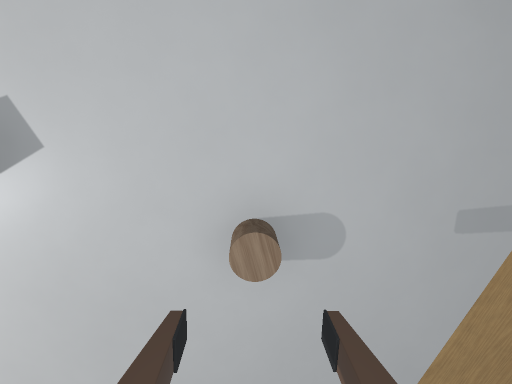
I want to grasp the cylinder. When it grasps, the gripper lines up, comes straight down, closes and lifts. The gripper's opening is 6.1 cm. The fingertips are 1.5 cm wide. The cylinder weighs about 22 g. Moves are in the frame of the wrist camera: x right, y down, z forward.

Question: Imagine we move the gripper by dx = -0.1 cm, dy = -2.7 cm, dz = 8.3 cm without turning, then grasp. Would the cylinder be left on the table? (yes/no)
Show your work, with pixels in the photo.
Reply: Open fingertips: (214, 234) and (294, 235)
Their height above the table: 1.9 cm
Way in: clear.
The fingers overlap it by 1.5 cm from their tips.
Width at the pads: 3.6 cm
Once gripped, the pads press on it about 10° from head-on.
Weight: about 22 g
Center of mass: (254, 248), 1.2 cm horizontally from the middle of where it's gripped
The pads can hold that.
Answer: no

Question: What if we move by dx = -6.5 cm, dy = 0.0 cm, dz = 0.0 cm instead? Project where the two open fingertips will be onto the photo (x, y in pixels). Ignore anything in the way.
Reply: (40, 323) and (178, 324)

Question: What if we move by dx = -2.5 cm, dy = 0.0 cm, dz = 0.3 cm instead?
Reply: (134, 320) and (267, 320)

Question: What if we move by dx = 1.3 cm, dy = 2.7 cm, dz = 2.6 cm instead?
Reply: (223, 350) and (335, 350)

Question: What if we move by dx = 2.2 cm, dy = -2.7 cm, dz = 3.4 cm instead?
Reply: (240, 247) and (345, 249)

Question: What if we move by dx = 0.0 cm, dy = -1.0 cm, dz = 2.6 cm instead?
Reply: (199, 281) and (310, 282)

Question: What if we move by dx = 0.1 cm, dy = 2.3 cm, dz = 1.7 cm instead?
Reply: (196, 353) and (315, 353)

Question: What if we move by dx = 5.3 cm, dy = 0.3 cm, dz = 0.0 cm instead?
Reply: (306, 331) and (439, 331)

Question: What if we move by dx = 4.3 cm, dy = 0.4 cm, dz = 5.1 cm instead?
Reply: (275, 291) and (370, 291)
